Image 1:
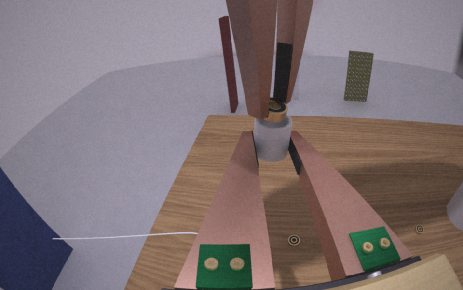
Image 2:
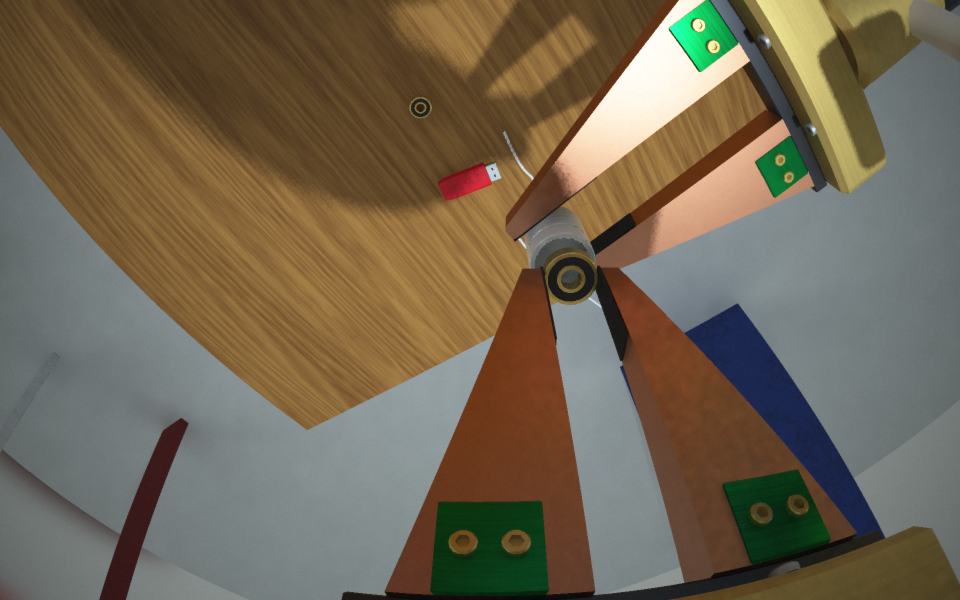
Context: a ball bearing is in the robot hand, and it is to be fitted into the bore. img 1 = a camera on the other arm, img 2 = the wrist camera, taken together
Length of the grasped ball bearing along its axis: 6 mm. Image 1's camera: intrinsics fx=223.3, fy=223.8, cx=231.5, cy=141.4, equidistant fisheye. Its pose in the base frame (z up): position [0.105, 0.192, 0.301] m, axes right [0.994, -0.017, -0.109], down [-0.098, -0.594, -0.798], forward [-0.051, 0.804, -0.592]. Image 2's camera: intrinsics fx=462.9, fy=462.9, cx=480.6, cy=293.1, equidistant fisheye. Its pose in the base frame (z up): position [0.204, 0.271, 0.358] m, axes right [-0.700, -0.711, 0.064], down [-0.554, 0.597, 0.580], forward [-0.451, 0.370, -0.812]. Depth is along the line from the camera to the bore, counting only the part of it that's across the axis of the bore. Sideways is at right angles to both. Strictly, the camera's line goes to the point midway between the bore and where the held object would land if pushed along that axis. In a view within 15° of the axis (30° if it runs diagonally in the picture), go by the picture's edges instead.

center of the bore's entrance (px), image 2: (562, 263)
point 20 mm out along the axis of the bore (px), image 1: (276, 86)
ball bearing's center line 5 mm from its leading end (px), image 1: (272, 105)

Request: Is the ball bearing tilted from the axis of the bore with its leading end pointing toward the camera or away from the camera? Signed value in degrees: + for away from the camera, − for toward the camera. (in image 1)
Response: 4.5
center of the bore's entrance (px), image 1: (273, 119)

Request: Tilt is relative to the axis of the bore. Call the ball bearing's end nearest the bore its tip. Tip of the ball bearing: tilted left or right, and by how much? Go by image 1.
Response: Left by 9.0°

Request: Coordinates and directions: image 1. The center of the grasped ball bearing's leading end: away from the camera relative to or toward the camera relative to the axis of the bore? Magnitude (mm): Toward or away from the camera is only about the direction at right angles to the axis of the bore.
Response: toward, 0.5 mm
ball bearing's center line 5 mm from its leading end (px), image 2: (570, 278)
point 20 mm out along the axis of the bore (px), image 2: (572, 296)
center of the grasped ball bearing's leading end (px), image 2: (568, 273)
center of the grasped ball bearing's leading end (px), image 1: (270, 113)
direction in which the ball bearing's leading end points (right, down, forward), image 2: [0.03, -0.38, 0.92]
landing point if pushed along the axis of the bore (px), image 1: (270, 119)
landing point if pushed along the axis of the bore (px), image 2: (566, 267)
